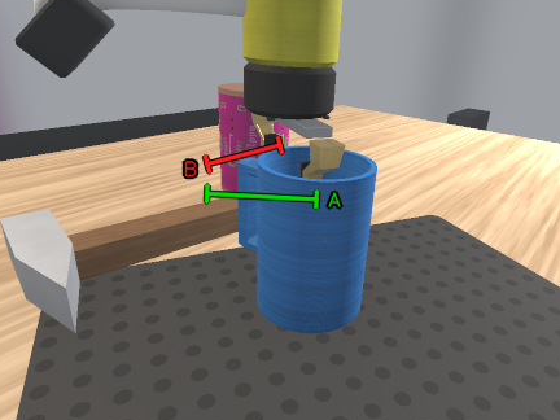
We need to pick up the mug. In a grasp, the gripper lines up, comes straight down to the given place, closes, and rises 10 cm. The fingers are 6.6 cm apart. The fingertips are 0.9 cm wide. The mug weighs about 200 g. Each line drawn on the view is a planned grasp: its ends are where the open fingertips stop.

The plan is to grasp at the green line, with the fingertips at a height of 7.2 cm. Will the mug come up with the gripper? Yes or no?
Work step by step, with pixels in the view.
Open fingertips: [207, 193] and [316, 199]
Way in: clear.
The fingers overlap it by 2.4 cm from their tips.
Width at the pads: 0.3 cm
Once gripped, the pads press on it head-on.
Weight: about 200 g
Center of mass: [304, 239], 2.8 cm horizontally from the middle of where it's gripped
The pads can hold that.
Answer: Yes
